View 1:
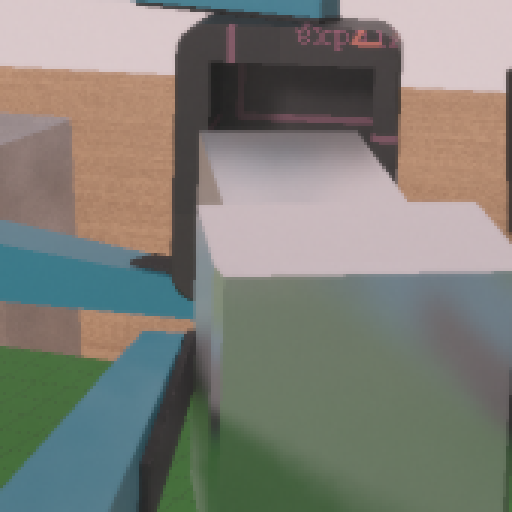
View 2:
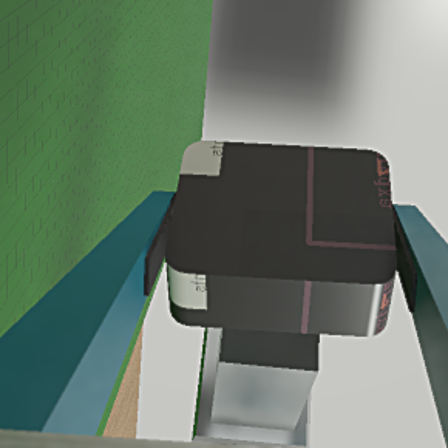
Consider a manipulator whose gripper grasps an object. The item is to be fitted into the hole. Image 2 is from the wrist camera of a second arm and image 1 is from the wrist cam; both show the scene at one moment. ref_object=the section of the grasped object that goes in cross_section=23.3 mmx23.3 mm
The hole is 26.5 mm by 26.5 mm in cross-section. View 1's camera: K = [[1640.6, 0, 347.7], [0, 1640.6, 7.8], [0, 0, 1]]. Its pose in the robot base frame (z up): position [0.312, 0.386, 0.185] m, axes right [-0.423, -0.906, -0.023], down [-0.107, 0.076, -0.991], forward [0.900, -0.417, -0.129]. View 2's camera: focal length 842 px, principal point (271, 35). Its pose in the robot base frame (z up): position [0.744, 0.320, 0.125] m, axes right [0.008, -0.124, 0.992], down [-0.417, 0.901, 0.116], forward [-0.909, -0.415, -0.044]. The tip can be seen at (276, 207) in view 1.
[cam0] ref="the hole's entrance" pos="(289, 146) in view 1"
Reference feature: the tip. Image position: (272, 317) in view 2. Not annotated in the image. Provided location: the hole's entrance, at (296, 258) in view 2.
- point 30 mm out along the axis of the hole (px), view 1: (272, 183)
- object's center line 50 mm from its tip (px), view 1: (330, 331)
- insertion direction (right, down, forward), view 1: [0.05, -0.09, 0.99]
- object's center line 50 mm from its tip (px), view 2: (255, 382)
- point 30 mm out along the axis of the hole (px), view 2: (291, 335)
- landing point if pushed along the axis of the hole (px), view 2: (274, 257)
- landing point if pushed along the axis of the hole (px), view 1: (289, 177)
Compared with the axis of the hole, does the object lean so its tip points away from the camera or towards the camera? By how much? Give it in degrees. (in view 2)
towards, 13°
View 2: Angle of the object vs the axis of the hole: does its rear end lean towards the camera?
no
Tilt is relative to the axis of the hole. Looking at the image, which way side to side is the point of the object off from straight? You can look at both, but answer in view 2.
Right
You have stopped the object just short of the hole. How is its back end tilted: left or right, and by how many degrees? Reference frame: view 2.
Left, 5°
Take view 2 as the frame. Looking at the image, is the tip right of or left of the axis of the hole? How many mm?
left, 5.0 mm
